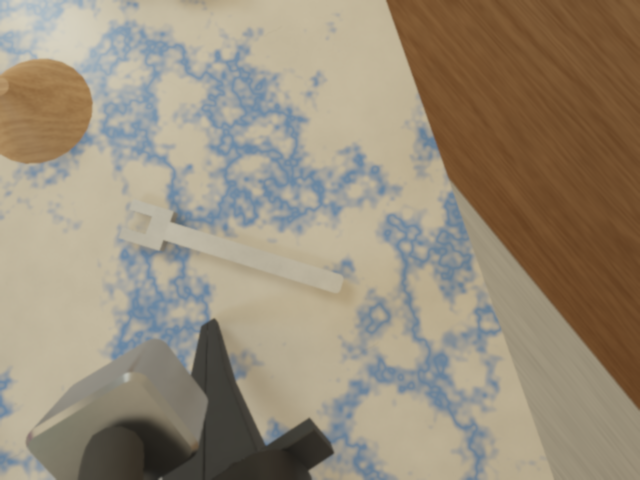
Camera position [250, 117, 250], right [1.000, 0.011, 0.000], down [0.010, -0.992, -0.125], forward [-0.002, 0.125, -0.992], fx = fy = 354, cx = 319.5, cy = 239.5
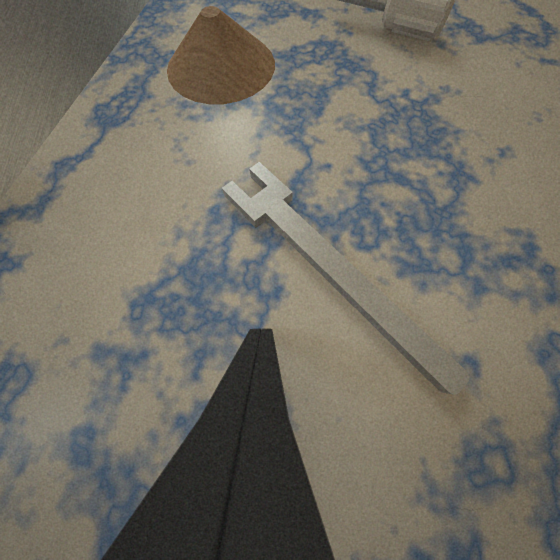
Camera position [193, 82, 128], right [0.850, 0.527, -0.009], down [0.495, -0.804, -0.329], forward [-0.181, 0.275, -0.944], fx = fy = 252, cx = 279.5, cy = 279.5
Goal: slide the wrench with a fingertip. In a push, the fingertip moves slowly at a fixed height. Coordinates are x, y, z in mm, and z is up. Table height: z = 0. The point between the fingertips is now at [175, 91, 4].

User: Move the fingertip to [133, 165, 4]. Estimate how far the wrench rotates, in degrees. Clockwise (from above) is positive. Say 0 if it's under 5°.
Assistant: 15
